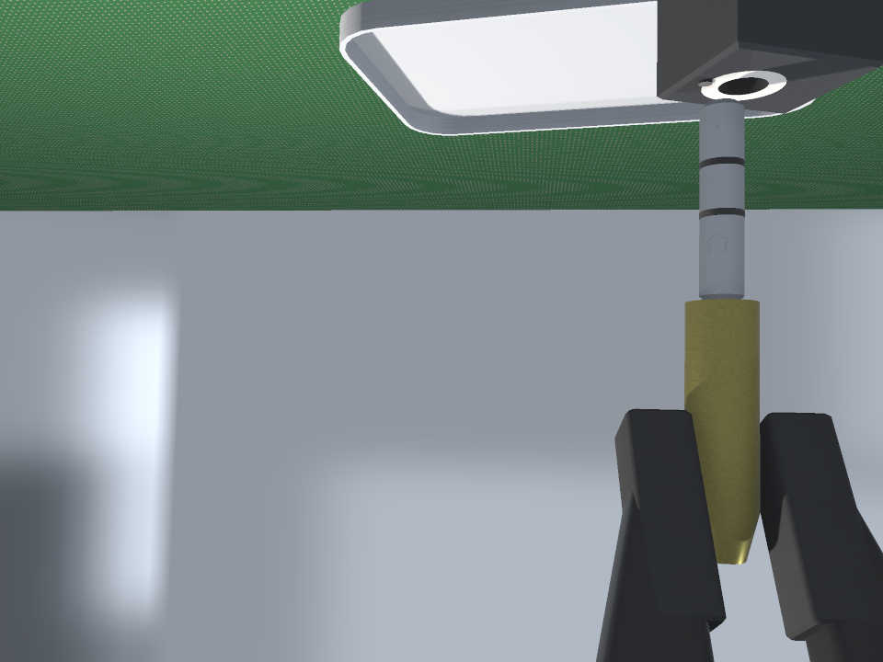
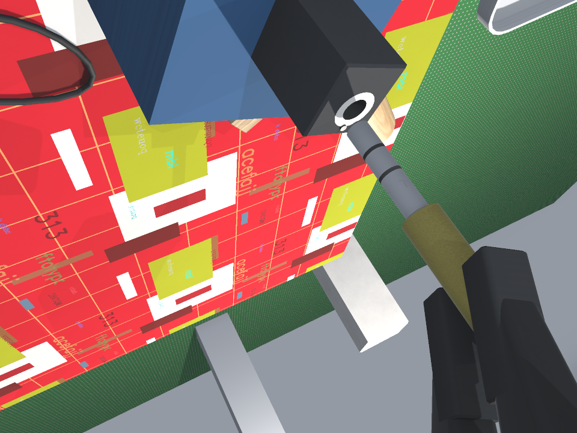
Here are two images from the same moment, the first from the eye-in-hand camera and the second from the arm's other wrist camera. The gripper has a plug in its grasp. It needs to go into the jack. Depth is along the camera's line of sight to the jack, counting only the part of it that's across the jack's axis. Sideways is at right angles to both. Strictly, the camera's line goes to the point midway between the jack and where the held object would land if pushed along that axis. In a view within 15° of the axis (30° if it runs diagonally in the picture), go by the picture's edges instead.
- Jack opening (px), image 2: x=354, y=109
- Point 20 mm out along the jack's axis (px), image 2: x=396, y=167
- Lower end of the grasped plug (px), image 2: x=355, y=126
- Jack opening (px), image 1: x=743, y=86
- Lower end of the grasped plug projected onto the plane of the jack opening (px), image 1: x=721, y=85
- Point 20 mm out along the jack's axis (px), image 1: x=743, y=217
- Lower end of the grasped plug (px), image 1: x=721, y=103
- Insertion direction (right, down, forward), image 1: [0.02, -1.00, 0.06]
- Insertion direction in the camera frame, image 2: [-0.46, -0.79, 0.40]
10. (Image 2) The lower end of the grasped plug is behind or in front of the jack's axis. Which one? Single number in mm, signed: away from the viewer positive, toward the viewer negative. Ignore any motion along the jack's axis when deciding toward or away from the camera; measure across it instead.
+2.3
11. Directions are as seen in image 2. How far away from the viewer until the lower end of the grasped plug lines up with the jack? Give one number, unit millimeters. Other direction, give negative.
-2.3
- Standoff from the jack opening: 2.9 mm
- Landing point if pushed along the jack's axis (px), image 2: x=349, y=118
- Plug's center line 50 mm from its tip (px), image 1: x=721, y=438
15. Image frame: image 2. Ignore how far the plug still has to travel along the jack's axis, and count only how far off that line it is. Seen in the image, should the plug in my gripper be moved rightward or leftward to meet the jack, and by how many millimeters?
Rightward, 2.3 mm
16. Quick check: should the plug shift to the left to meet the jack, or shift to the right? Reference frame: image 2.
It should shift to the right.
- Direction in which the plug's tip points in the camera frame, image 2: [-0.46, -0.79, 0.40]
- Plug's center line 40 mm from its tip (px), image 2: x=444, y=250
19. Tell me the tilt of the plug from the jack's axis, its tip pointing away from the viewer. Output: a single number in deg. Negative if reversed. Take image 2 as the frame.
0
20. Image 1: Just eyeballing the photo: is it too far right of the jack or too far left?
It's too far left.
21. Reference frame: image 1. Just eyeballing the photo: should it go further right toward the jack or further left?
It should go further right.
